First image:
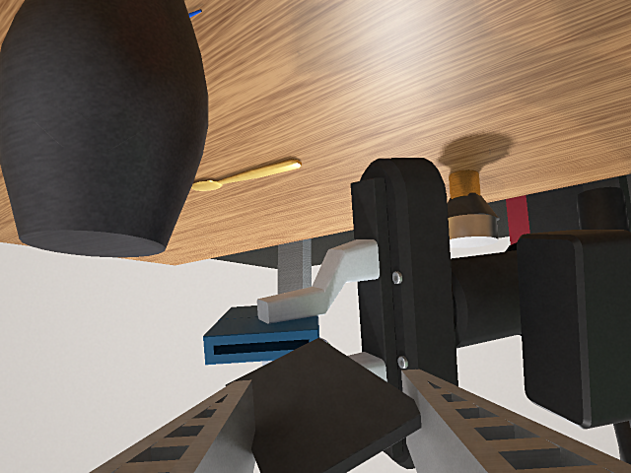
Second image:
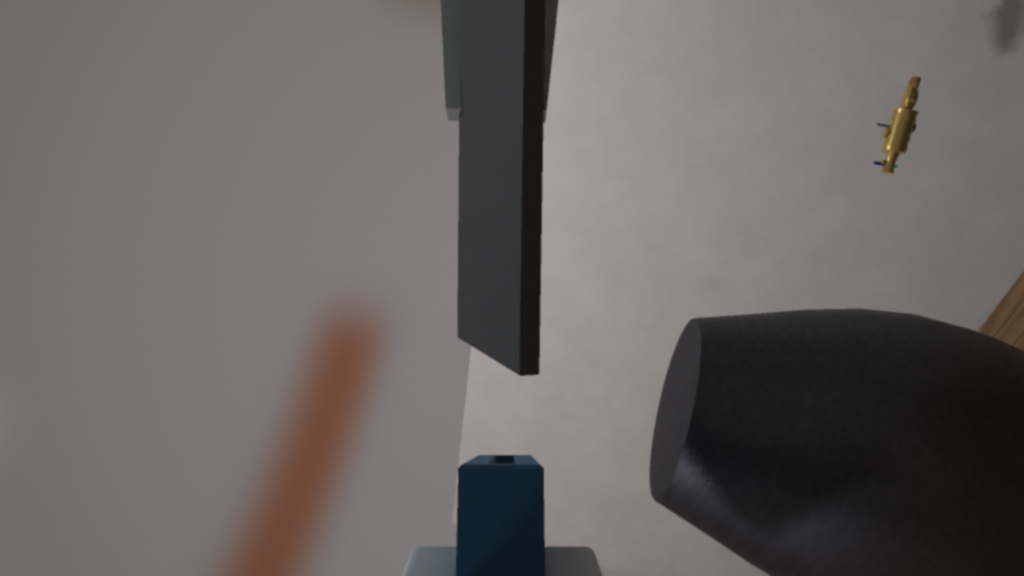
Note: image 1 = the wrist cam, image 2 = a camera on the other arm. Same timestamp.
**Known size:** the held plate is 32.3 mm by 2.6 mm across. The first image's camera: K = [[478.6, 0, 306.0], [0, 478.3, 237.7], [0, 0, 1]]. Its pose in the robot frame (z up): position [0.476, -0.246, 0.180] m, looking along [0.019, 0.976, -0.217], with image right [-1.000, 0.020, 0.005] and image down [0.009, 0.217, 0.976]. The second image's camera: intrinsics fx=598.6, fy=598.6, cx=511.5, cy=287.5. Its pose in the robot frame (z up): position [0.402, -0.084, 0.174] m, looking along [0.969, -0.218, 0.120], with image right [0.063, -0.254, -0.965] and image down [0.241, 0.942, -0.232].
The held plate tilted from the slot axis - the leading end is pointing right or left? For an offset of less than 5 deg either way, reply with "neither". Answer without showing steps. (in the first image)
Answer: left

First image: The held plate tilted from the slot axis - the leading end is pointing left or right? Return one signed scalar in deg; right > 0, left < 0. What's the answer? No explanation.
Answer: -16

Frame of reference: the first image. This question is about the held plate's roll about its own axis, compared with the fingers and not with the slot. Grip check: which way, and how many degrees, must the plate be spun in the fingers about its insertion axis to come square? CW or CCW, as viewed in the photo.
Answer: CW 19°

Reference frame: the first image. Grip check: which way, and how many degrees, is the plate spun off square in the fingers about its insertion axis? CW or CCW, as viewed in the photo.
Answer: CCW 19°

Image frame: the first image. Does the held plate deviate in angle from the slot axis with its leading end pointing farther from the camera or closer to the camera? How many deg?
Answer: farther, 8 deg

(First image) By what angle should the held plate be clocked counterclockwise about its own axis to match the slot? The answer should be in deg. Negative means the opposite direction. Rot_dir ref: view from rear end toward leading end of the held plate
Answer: -19
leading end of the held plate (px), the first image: (274, 364)
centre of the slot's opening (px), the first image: (261, 347)
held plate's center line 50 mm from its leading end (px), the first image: (326, 424)
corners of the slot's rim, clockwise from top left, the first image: (213, 345), (309, 339), (309, 348), (214, 354)
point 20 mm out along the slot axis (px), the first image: (253, 364)
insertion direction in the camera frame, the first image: [0.02, -0.04, 1.00]
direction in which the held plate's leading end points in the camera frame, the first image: [-0.28, 0.00, 0.96]
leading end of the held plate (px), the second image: (491, 353)
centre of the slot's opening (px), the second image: (503, 458)
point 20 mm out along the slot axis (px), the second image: (503, 326)
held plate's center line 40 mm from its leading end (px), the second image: (494, 74)
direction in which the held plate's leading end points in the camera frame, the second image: [-0.01, 1.00, 0.06]
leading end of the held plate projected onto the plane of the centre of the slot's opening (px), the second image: (490, 460)
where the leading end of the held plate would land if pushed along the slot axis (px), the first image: (278, 350)
